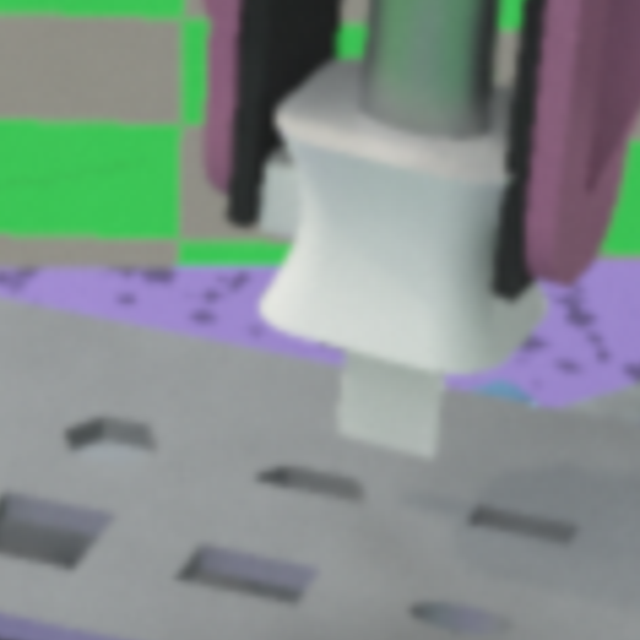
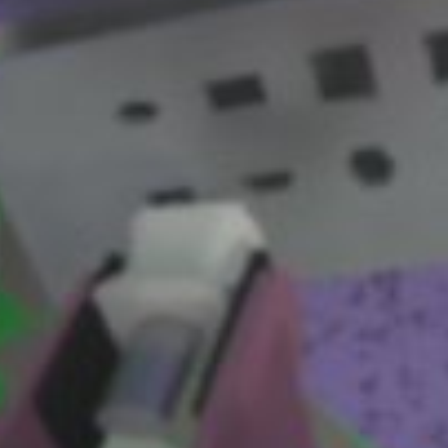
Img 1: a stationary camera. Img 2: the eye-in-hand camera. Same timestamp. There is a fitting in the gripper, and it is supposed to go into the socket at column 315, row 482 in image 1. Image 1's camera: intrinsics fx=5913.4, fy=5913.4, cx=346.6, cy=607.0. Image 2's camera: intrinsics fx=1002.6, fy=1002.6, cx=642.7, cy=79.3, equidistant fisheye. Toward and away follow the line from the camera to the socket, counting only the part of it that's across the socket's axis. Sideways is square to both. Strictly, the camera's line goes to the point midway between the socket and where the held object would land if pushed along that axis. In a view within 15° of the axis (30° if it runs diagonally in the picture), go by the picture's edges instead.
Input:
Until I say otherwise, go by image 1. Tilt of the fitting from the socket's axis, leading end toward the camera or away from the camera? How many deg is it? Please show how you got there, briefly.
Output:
If it were straight, the fitting would be seen about 61° from end-on
It's seen about 62° from end-on
Its back end leans 62 - 61 = 1° away from the camera, so its leading end points toward the camera
=> 1° toward

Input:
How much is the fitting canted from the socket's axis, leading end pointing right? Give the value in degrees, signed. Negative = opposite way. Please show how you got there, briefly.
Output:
Leading end at (391, 440)
30 mm back along its center line: (424, 105)
If it were straight, that would be at (409, 107)
The difference has a component of 15.4 px right
At about 12.7 px/mm, that's 15.4 / 12.7 = 1.2 mm
Its back end leans asin(1.2 / 30) = 2° that way, so its leading end points left
=> -2

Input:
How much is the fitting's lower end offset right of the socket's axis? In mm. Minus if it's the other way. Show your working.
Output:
Leading end at (391, 440), socket at (315, 482)
Gap along the axis ≈ 5.1 mm
Pushed straight in, it lands at (388, 494)
Its miss has a component of 74.2 px right
Scale that way ≈ 12.22 px/mm
Offset = 74.2 / 12.22 = 6.1 mm
=> 6.1

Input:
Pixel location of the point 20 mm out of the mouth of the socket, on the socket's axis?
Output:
(325, 264)

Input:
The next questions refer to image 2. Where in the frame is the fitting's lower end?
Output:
(225, 208)

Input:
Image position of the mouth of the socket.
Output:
(267, 184)

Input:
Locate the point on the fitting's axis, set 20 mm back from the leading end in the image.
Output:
(187, 290)

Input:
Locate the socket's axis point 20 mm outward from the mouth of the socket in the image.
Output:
(236, 259)

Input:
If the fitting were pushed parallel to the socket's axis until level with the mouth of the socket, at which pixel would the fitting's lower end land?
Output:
(233, 191)
